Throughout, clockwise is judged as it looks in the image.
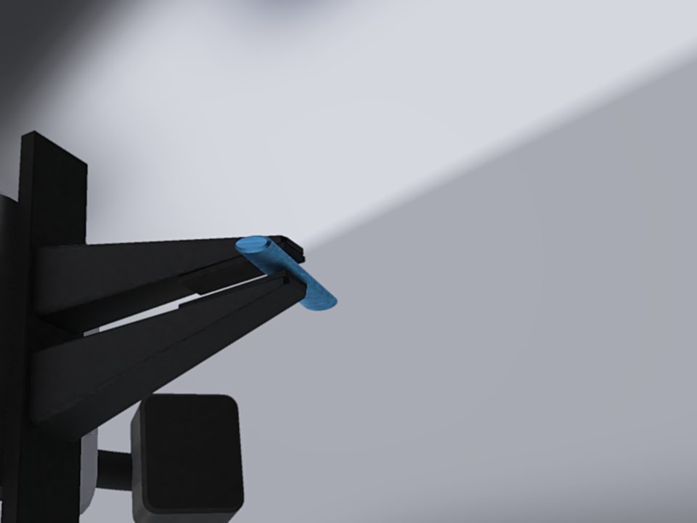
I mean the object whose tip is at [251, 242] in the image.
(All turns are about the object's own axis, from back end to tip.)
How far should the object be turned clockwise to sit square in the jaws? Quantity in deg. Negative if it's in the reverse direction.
-15
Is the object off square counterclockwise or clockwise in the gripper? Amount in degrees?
15° clockwise
